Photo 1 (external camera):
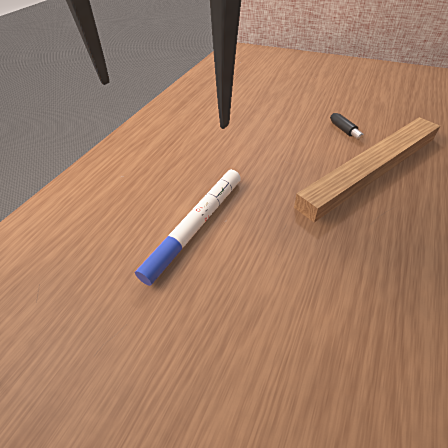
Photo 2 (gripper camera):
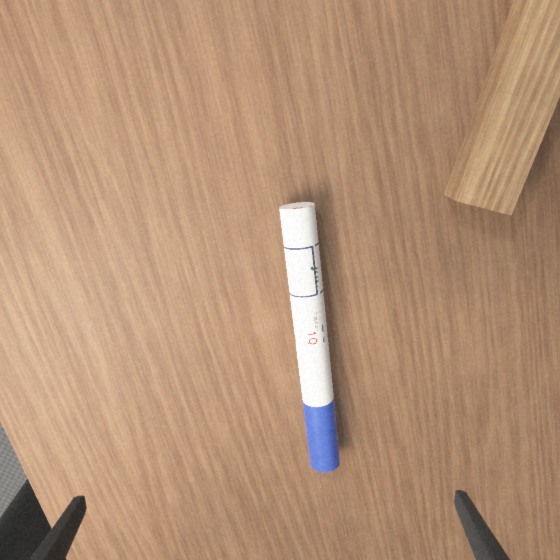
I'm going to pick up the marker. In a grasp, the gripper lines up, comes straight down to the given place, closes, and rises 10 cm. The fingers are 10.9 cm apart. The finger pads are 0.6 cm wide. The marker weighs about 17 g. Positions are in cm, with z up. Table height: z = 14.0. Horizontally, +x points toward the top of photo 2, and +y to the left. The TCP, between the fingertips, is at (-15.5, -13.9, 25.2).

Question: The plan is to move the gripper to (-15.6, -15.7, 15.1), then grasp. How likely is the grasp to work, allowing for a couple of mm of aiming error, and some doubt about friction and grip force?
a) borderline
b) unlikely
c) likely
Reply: a

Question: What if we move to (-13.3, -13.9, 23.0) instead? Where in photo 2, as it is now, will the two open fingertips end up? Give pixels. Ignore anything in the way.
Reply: (103, 396) and (439, 391)

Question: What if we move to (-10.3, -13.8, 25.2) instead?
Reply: (55, 340) and (471, 333)

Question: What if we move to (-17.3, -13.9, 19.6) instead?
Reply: (141, 434) and (404, 430)

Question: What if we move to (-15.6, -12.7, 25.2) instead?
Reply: (42, 504) and (410, 499)
